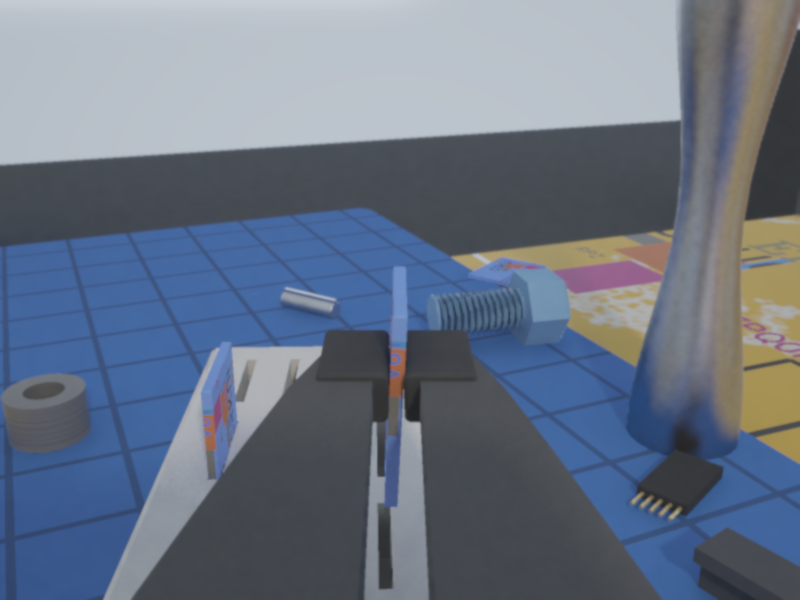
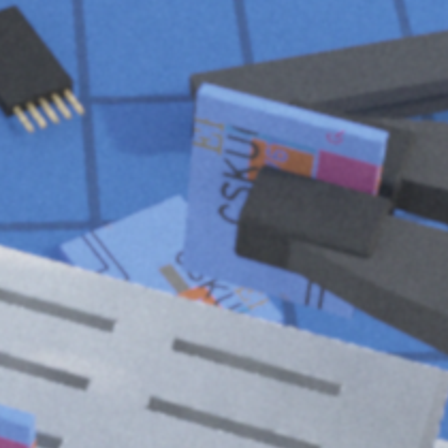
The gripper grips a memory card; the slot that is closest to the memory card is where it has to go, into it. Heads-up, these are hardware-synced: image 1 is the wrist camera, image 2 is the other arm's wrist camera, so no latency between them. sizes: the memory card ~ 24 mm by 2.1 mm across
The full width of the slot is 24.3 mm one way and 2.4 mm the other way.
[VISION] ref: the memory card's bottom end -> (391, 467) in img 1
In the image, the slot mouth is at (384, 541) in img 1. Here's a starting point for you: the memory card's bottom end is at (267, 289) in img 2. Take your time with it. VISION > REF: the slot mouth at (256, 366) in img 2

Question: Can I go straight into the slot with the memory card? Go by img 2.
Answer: No. Tilt the memory card's top 3° towards the camera, pivoting on its leading end. Move the memory card 0.0011 m towards the camera. Then guide it straight in.
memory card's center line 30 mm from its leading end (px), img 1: (399, 301)
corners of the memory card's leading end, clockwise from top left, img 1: (385, 432), (397, 432), (397, 508), (384, 507)
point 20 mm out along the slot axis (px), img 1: (384, 441)
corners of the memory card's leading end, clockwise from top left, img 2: (186, 260), (355, 309), (351, 320), (181, 270)
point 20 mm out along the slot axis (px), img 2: (269, 271)
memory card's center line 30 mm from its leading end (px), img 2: (290, 123)
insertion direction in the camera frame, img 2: [-0.02, 0.68, 0.73]
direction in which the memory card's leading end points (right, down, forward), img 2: [-0.03, 0.72, 0.70]
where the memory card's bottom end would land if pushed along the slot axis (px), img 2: (257, 360)
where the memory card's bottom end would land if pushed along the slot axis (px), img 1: (391, 541)
